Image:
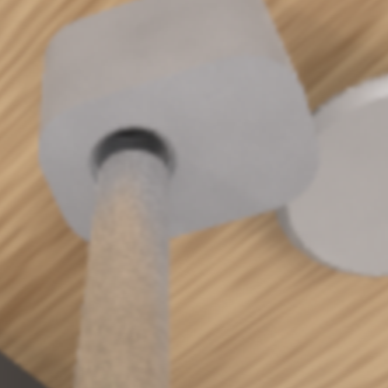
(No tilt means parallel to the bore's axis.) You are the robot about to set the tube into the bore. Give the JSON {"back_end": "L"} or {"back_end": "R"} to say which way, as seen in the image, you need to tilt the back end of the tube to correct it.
{"back_end": "R"}
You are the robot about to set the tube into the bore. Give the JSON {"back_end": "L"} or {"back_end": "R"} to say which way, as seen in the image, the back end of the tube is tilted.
{"back_end": "L"}
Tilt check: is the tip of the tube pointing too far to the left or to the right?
right
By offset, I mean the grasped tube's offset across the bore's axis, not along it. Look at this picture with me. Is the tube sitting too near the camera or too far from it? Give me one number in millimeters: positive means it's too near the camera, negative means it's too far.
-1 mm
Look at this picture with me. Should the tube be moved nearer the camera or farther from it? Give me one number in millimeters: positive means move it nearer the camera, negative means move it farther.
+1 mm
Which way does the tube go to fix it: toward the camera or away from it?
Toward the camera, 1 mm.
